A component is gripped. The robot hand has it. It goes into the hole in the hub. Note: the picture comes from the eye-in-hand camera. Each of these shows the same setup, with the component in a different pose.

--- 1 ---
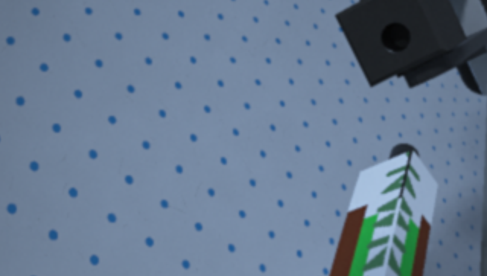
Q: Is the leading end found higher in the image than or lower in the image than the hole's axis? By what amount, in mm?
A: 33.9 mm lower
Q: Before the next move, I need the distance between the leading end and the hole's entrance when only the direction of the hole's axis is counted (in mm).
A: 9.1

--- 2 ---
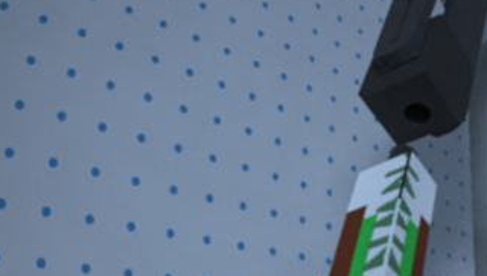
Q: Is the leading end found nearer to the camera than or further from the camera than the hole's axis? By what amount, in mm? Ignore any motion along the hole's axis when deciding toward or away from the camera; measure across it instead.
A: 3.3 mm nearer
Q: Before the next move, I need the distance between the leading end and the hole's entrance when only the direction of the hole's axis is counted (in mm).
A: 25.4

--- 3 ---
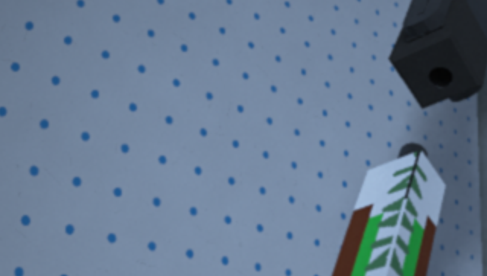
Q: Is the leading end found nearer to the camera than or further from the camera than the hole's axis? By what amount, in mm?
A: 5.8 mm nearer
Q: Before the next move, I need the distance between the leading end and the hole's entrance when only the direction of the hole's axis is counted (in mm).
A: 54.7
